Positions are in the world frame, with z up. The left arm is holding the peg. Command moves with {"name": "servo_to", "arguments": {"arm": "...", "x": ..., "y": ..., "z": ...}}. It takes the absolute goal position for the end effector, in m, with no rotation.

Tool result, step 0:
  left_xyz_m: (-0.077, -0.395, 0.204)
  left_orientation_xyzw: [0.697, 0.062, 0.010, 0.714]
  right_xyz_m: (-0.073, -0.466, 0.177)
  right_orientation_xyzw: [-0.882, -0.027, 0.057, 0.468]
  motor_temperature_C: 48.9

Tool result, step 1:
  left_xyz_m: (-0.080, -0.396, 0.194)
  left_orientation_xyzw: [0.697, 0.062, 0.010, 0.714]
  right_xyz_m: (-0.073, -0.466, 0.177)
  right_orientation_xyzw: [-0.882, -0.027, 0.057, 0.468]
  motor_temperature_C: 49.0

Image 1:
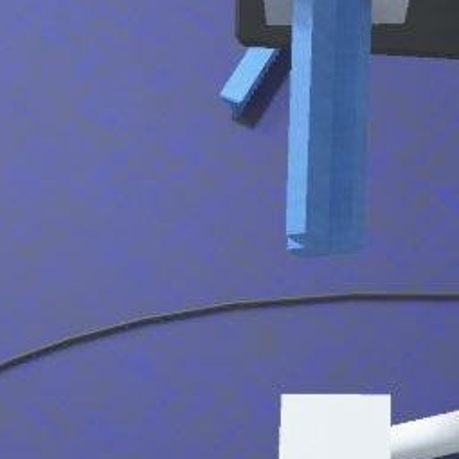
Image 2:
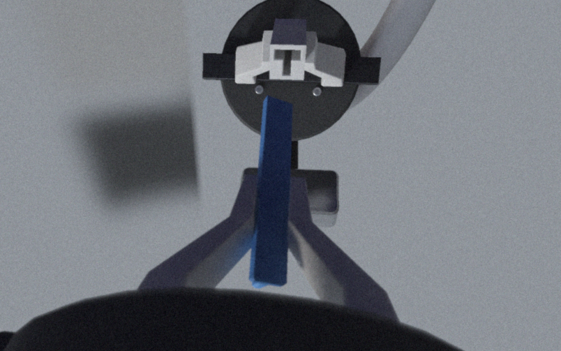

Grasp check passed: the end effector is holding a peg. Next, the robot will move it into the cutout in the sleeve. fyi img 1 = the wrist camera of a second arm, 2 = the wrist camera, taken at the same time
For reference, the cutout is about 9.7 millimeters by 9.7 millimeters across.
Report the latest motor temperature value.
49.0 C
